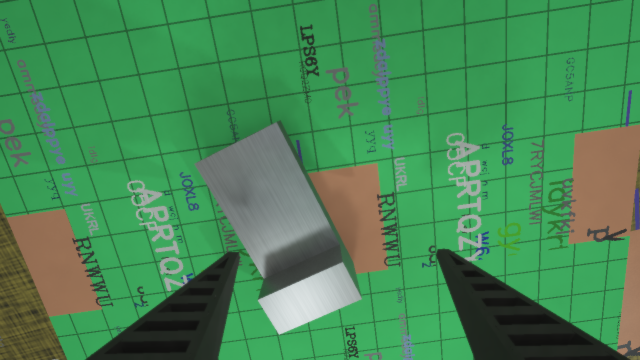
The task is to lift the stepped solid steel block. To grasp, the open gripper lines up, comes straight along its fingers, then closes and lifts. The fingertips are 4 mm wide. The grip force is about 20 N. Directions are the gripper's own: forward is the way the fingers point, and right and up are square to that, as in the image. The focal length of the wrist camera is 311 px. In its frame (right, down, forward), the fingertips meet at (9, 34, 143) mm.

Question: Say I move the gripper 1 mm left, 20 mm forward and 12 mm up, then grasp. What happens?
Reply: The fingers miss it, and close on air.
